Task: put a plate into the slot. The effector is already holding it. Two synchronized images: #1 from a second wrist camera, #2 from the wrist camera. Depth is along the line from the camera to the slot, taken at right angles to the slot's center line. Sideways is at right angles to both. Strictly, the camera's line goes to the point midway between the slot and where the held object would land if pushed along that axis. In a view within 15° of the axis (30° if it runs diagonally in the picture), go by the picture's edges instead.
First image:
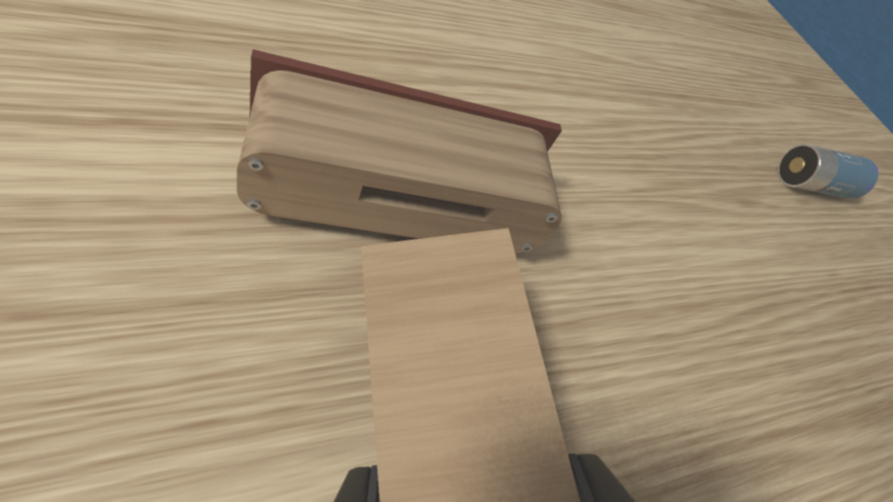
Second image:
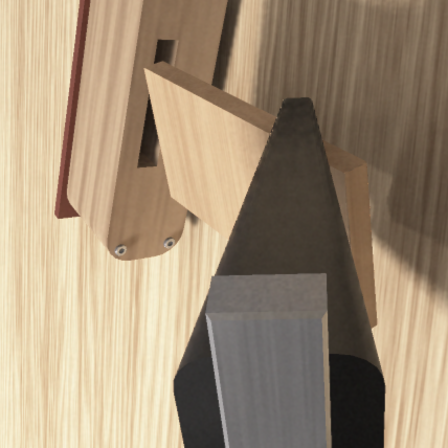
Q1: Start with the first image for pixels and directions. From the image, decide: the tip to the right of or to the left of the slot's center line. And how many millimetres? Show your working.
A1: Tip at (435, 242), slot at (427, 204)
Gap along the axis ≈ 20.1 mm
Pushed straight in, it lands at (433, 191)
Its miss has a component of 6.2 px right
Scale that way ≈ 3.03 px/mm
Offset = 6.2 / 3.03 = 2.0 mm
So: 2.0 mm right
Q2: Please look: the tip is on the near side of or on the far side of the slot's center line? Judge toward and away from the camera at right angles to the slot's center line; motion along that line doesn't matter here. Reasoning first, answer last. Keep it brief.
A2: The first image: tip at (435, 242), slot at (427, 204)
The second image: tip at (166, 131), slot at (157, 105)
Let g be the gap along the axis, d the offset away from the first image's camera, and s the offset to the right in the first image
s ≈ 2.0 mm
In the first image it looks 11.4 mm out along the axis: 0.78 g + 0.63 d = 11.4
In the second image it looks 4.2 mm across the axis (down is positive): -0.82 d - 0.58 s = 4.2
Solving: g = 19.9 mm, d = -6.5 mm
So: near side
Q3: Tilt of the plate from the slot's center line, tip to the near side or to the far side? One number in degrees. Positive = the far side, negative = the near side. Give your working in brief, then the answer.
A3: If it were straight, the plate would be seen about 55° from end-on
It's seen about 58° from end-on
Its back end leans 58 - 55 = 3° to the far side, so its tip points to the near side
So: -3
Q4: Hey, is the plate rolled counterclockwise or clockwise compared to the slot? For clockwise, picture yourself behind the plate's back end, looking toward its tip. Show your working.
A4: Across its tip, its midline runs from (362, 251) to (507, 233)
Matched to the slot, that would run from (363, 238) to (501, 246)
So it's rolled about 19° counterclockwise
So: counterclockwise
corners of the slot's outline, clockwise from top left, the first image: (362, 185), (494, 209), (485, 221), (358, 200)
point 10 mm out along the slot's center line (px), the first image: (428, 228)
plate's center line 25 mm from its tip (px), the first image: (448, 317)
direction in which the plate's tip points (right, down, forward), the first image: [-0.15, -0.84, 0.52]
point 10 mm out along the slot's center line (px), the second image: (171, 117)
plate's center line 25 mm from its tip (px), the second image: (208, 157)
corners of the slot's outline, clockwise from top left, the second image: (157, 39), (178, 40), (157, 166), (137, 167)
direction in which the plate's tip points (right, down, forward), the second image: [-0.60, -0.32, 0.73]
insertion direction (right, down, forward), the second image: [-0.58, -0.42, 0.70]
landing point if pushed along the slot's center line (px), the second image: (138, 106)
